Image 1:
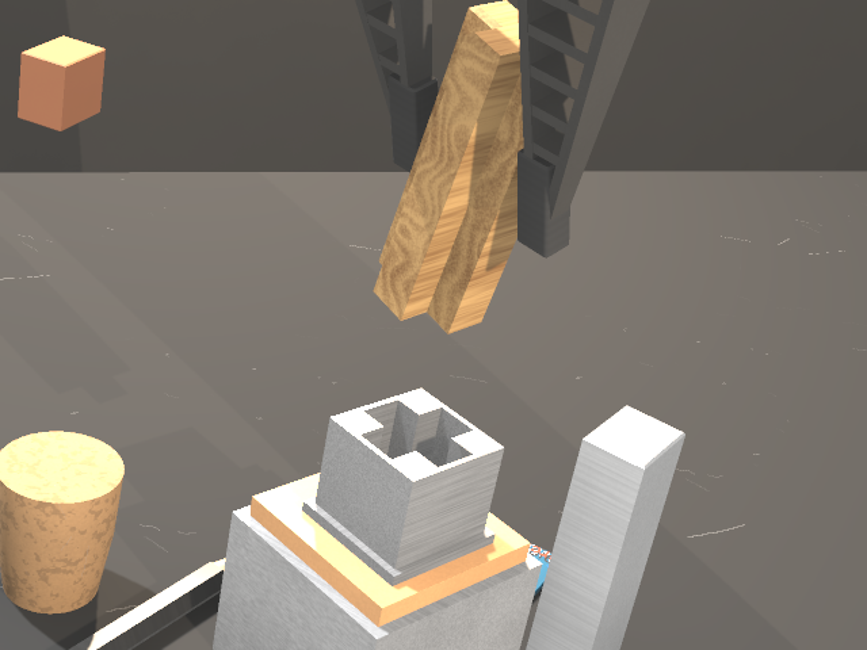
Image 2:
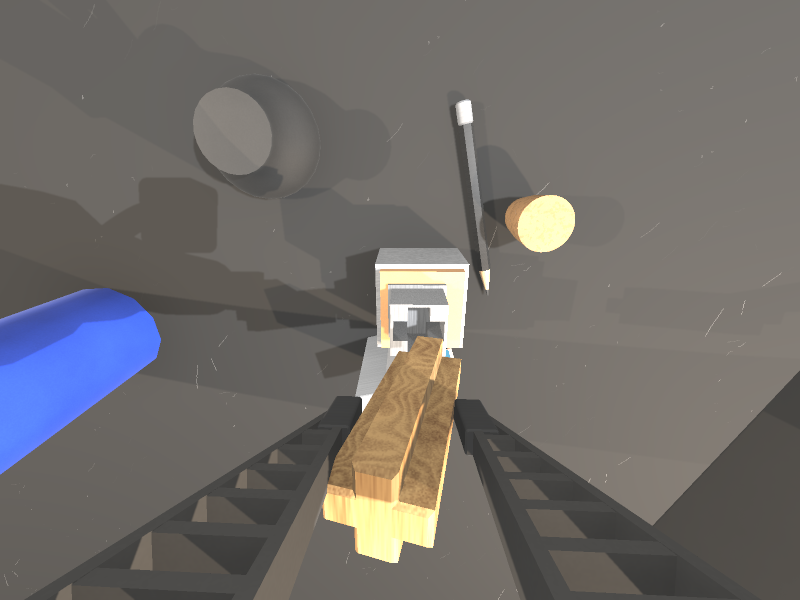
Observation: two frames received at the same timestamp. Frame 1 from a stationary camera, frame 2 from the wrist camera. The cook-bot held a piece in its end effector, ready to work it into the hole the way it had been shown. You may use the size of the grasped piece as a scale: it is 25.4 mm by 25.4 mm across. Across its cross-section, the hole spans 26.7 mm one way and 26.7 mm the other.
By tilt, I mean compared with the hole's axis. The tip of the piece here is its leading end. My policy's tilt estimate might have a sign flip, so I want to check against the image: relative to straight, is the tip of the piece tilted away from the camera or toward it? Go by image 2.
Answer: The tip is tilted away from the camera.
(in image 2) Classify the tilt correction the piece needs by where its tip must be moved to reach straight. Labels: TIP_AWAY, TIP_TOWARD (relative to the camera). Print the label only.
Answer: TIP_TOWARD
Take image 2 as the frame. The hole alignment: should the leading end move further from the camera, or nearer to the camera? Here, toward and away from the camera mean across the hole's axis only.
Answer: further
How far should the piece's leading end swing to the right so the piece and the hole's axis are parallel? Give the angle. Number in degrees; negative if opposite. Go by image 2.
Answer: -13
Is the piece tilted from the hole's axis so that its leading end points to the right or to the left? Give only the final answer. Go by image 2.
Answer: right
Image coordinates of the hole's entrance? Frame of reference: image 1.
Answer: (417, 432)
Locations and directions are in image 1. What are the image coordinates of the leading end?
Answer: (428, 295)
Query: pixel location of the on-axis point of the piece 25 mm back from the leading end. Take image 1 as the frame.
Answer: (461, 210)
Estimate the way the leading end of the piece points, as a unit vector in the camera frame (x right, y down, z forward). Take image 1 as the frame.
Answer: [-0.29, 0.71, 0.64]
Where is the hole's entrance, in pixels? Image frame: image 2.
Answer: (418, 331)
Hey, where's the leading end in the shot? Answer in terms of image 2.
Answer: (429, 364)
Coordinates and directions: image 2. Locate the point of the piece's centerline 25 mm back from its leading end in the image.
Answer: (417, 399)
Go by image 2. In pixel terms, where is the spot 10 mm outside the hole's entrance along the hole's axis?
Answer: (419, 340)
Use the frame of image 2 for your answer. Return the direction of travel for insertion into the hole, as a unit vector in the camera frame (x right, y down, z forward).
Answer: [0.02, -0.36, 0.93]
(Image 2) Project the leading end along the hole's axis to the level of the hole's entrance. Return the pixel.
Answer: (424, 326)
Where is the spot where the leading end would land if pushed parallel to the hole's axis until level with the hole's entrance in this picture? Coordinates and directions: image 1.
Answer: (400, 429)
